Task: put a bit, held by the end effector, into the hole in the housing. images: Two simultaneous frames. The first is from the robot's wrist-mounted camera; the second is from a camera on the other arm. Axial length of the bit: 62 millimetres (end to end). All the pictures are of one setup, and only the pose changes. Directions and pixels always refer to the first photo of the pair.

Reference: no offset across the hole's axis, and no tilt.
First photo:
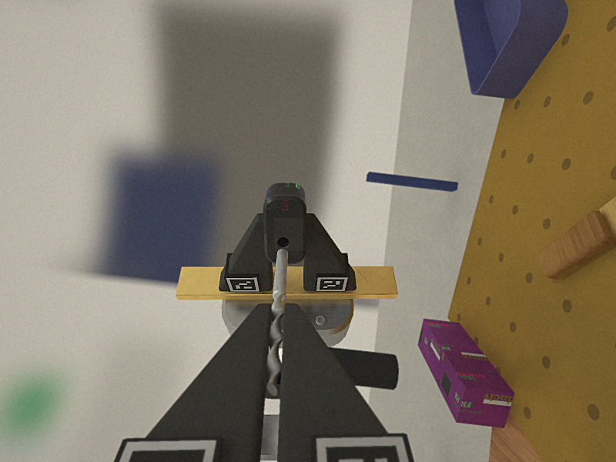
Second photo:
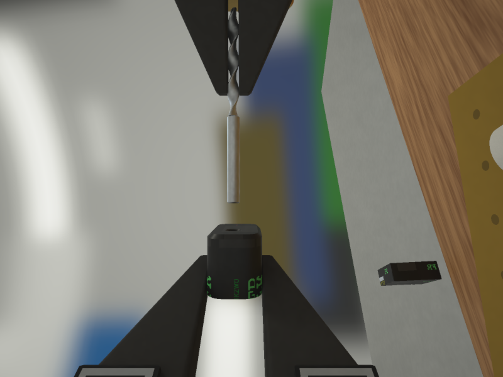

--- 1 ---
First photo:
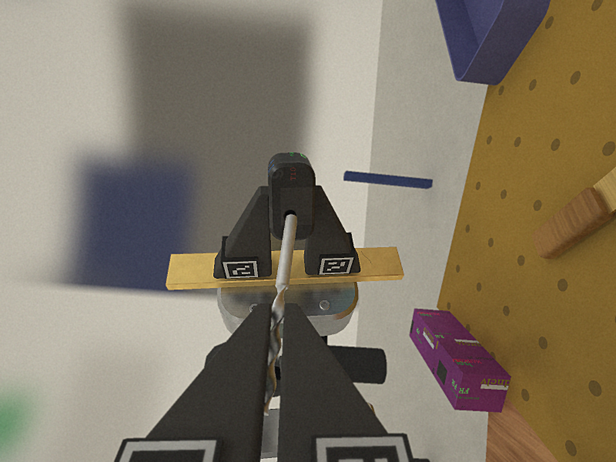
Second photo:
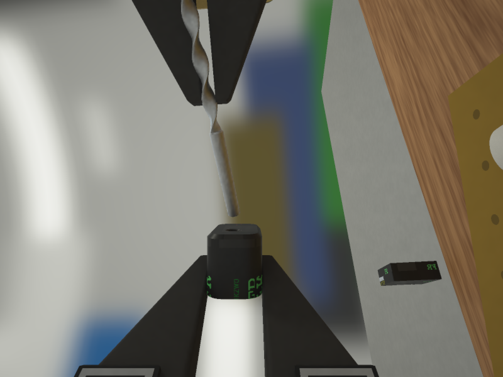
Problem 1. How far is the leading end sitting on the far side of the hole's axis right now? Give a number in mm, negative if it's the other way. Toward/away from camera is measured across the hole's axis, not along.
-1.3

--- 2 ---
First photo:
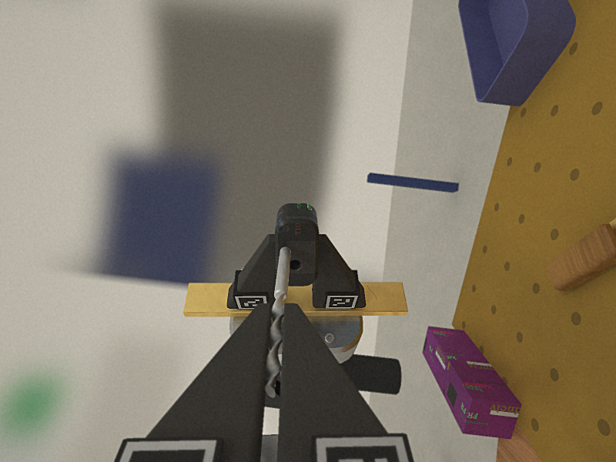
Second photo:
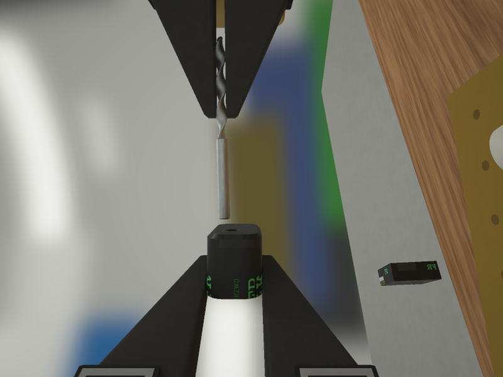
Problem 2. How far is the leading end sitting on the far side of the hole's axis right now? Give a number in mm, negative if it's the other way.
-7.6
